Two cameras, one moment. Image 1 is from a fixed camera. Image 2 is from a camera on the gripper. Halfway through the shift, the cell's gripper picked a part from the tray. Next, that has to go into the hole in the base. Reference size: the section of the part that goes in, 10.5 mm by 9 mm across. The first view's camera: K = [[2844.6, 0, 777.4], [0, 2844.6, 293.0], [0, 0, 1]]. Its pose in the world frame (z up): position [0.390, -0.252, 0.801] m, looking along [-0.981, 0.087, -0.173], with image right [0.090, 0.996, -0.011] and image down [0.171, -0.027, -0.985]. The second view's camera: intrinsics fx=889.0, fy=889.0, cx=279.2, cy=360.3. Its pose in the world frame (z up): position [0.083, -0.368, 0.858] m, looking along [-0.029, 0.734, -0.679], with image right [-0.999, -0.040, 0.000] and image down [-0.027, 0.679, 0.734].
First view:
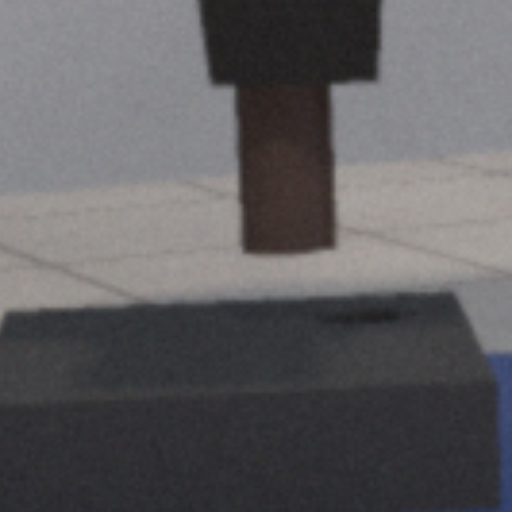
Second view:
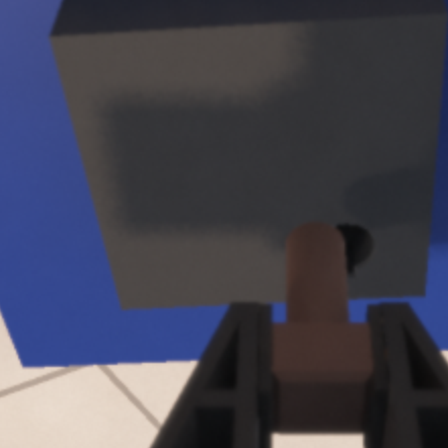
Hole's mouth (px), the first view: (358, 315)
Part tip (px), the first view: (283, 249)
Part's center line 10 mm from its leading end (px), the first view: (279, 160)
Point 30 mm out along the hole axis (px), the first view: (348, 52)
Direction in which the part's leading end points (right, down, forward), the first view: [0.01, 0.98, 0.17]
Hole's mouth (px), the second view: (346, 247)
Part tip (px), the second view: (314, 245)
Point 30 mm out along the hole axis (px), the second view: (356, 381)
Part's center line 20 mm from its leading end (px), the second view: (318, 337)
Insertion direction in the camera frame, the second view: [0.00, -0.73, 0.68]
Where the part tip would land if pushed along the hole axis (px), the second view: (313, 209)
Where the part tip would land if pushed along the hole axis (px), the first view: (286, 327)
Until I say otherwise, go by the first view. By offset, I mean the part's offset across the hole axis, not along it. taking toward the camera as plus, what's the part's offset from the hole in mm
+5.4 mm
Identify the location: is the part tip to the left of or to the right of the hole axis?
Left
